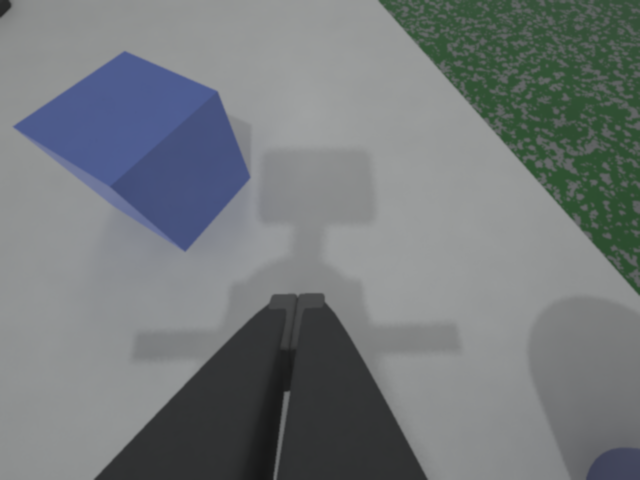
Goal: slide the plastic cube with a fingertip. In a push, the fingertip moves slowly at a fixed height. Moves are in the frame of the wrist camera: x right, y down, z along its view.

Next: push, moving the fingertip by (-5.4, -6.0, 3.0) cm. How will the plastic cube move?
It slides, and turns counterclockwise by about 10° (seen from above).

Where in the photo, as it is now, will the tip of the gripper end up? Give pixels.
(199, 179)

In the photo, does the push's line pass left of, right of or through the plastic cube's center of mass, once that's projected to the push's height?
Right of it
